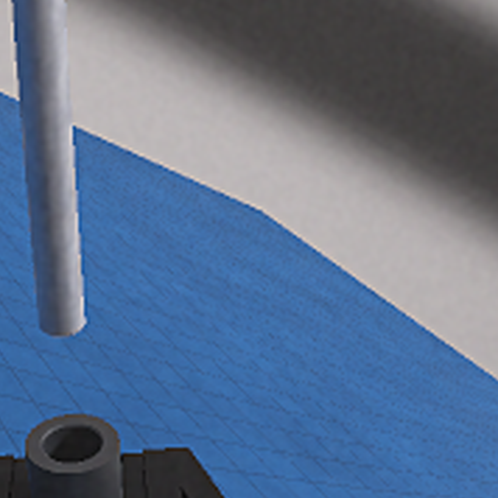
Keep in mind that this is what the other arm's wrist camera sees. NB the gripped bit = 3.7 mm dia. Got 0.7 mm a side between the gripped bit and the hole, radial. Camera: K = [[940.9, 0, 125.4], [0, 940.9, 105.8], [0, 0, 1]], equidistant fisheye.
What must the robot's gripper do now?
It's lined up and straight, so push it straight in.

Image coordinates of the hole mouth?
(72, 442)

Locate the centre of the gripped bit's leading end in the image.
(62, 327)

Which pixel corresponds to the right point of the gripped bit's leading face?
(85, 325)

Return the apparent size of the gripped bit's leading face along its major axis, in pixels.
46

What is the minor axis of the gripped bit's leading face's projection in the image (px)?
24

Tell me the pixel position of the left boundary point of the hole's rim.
(42, 444)

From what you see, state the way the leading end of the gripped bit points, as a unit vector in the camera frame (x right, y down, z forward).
[0.04, 0.95, 0.32]

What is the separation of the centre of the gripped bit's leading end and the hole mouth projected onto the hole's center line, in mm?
11.8

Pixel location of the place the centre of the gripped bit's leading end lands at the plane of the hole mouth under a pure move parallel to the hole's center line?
(72, 442)
